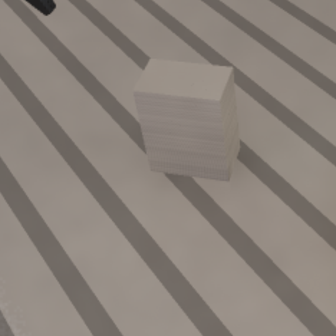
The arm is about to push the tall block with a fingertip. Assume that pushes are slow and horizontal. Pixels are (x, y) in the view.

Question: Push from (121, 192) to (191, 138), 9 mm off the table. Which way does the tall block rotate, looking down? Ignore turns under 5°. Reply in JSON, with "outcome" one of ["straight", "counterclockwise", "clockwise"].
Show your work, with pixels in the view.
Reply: In the view, it goes mostly right.
The center of mass is at (190, 121). Projected to the push's height, it's at (194, 150).
The push's line passes above the center of mass.
Pushing right, above the center of mass, turns it clockwise.
Answer: {"outcome": "clockwise"}
